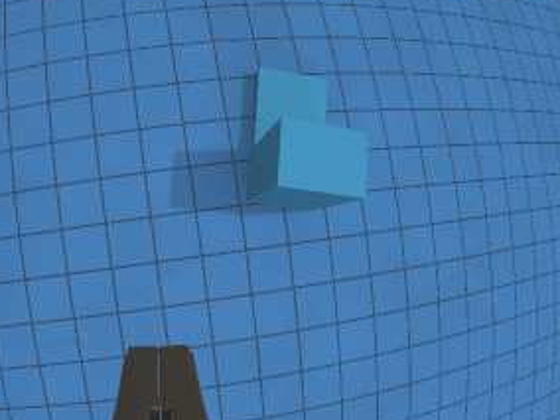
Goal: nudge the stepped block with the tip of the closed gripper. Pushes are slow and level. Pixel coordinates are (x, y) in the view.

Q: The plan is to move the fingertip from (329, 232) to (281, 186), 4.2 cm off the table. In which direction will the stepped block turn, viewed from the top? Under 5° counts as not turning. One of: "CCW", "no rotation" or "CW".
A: CW
